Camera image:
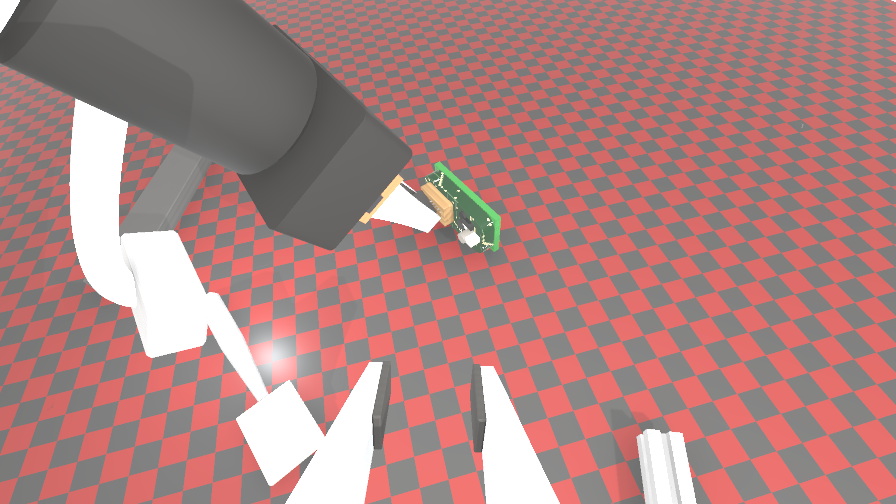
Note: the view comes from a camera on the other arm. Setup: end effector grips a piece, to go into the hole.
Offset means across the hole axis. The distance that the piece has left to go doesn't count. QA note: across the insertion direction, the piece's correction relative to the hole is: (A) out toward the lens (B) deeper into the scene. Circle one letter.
A
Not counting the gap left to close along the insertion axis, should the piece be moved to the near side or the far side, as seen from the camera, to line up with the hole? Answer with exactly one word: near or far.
near
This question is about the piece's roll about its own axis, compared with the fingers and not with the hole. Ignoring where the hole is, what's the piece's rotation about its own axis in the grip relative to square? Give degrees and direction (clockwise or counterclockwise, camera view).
26.1° clockwise
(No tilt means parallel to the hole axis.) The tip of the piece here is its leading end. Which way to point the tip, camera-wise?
Toward the camera.
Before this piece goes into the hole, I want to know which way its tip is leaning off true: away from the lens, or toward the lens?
Away from the lens
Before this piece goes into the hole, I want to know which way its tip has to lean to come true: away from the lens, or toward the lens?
Toward the lens
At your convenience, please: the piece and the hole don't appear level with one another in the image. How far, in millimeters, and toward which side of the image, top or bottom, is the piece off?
Toward the top, 3 mm
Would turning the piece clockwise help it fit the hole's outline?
No.
